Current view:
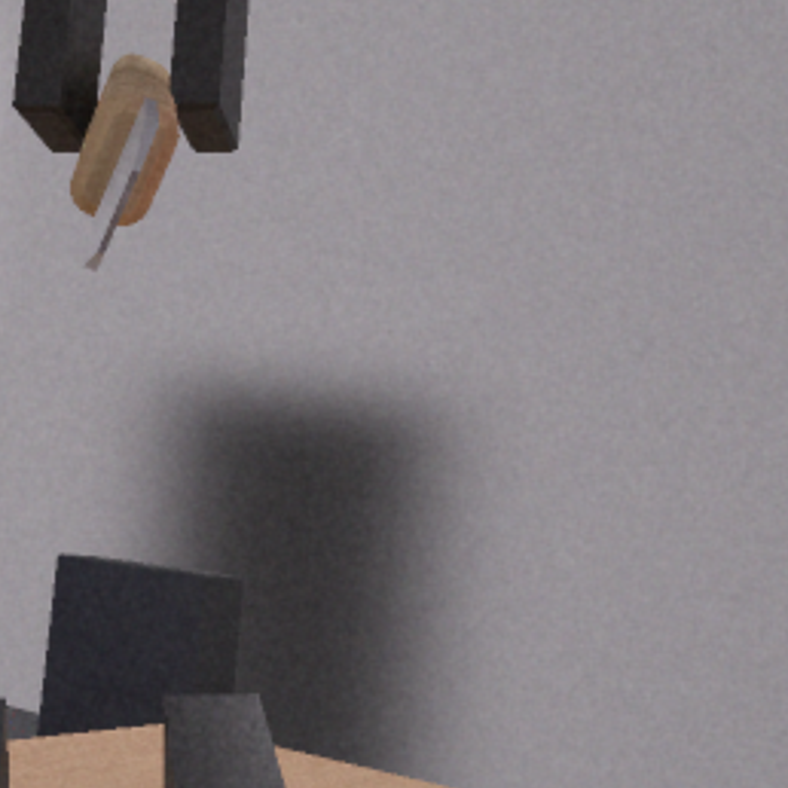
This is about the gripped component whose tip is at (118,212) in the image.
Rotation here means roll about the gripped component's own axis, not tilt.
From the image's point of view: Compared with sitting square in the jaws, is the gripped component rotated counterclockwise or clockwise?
Clockwise
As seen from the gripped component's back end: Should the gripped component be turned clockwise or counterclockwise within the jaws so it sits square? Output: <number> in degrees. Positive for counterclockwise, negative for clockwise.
-25
